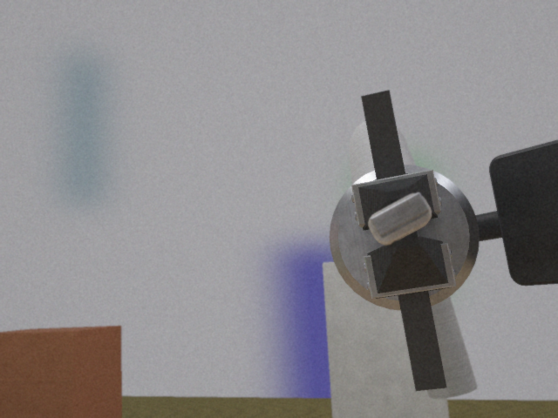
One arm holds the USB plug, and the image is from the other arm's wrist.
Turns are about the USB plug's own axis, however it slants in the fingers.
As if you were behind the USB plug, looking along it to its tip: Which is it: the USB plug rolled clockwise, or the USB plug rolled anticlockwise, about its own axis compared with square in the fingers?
clockwise
